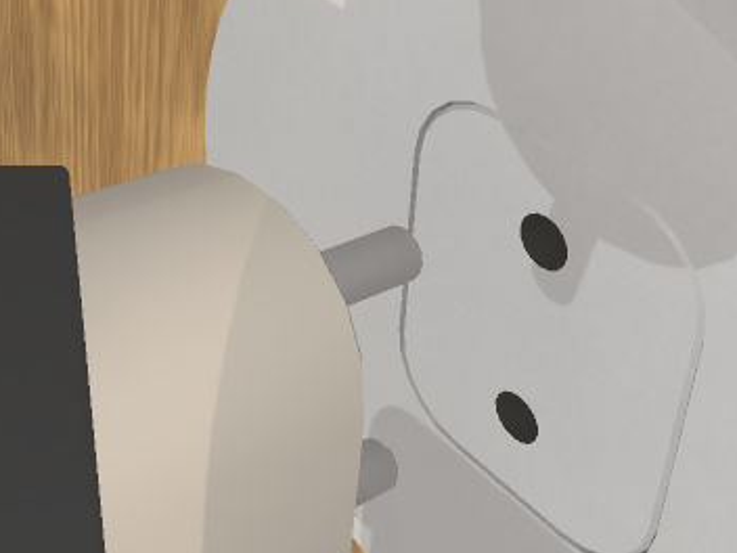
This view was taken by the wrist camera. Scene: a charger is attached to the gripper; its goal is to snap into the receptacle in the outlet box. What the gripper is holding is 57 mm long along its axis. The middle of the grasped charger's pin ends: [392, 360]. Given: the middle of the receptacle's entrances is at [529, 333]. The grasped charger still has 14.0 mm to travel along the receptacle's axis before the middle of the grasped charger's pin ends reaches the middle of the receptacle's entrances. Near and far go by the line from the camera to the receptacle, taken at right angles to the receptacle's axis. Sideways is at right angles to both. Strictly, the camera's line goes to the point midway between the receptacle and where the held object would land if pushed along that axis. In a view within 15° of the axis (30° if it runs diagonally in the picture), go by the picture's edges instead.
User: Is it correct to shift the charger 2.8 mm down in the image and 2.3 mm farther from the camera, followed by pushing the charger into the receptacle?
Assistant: Not yet. Swing the charger's back end 10.6 degrees farther from the camera, pivoting on its leading end. Turn it 6.7 degrees clockwise, as seen from its back end. Then make that move, and guide it straight in.
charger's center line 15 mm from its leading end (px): [248, 423]
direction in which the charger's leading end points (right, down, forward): [0.83, -0.23, 0.51]
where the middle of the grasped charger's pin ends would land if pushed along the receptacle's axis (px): [527, 295]
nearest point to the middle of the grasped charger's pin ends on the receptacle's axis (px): [396, 399]
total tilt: 10.7 degrees
